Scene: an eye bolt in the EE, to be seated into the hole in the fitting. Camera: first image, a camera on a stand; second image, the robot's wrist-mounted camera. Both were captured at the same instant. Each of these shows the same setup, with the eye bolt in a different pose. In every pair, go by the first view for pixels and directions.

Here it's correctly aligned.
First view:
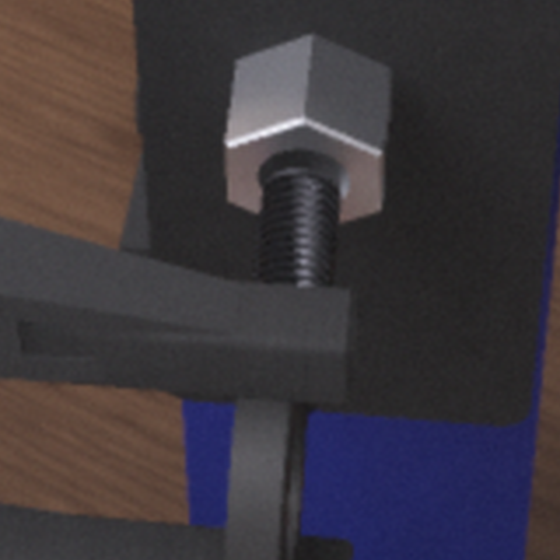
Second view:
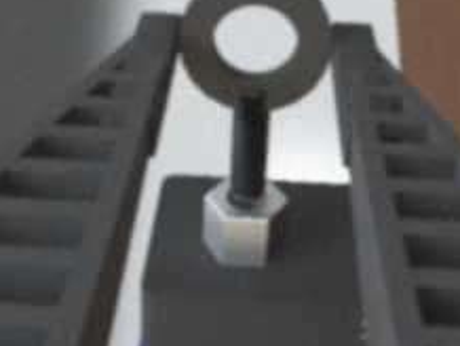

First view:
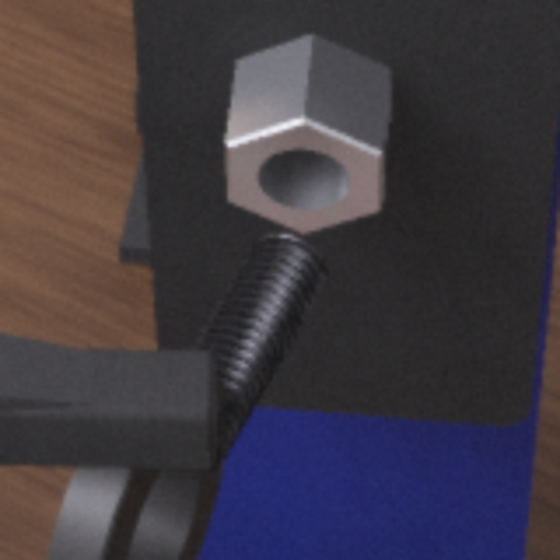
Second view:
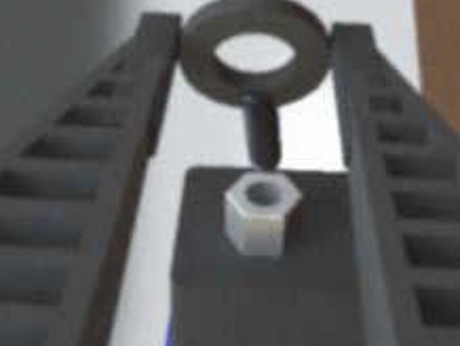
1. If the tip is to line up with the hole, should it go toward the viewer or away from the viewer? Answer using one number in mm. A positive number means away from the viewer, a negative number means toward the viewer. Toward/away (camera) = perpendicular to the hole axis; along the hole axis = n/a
-0.1
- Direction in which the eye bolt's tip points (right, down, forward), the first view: [0.49, -0.63, 0.60]
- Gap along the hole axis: 10.4 mm

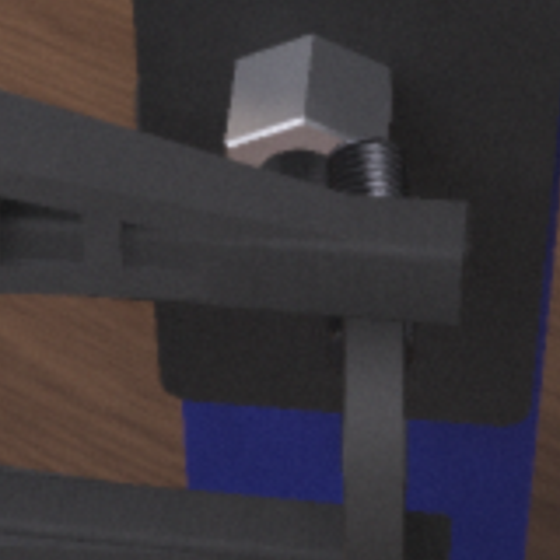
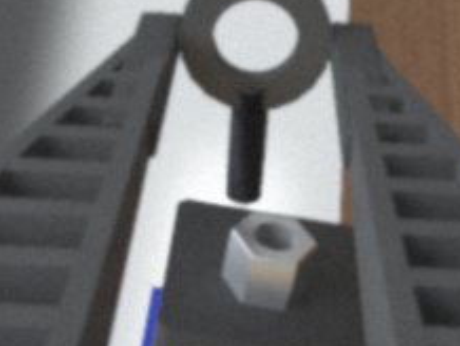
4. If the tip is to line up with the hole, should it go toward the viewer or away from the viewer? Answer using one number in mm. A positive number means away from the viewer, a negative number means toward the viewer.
7.8
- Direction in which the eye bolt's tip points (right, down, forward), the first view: [0.12, -0.67, 0.73]
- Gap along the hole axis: 3.9 mm
